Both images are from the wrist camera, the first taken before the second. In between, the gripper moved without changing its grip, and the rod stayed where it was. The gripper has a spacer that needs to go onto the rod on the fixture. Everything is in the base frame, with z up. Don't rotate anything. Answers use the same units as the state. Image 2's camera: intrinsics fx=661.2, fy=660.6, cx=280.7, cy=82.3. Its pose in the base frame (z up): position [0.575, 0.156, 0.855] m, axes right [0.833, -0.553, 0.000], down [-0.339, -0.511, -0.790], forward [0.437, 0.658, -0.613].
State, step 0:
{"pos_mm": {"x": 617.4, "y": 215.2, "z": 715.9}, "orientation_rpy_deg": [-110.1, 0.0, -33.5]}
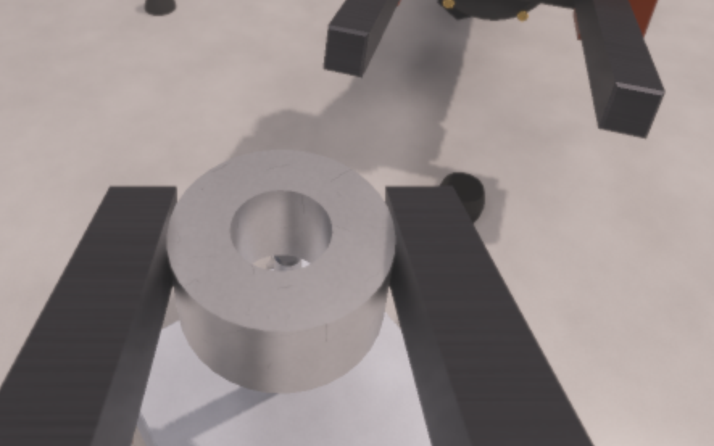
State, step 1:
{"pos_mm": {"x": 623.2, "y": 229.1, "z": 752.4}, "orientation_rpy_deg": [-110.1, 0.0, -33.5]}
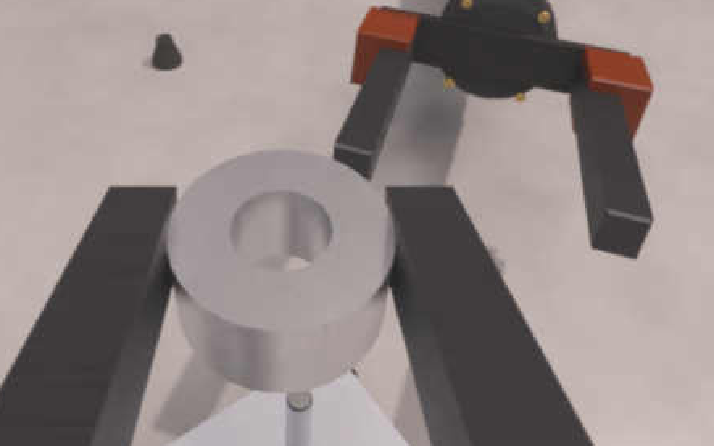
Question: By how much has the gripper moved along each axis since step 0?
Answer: {"x": 5.8, "y": 13.9, "z": 36.5}

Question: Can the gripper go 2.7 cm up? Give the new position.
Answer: {"x": 623.2, "y": 229.1, "z": 779.4}
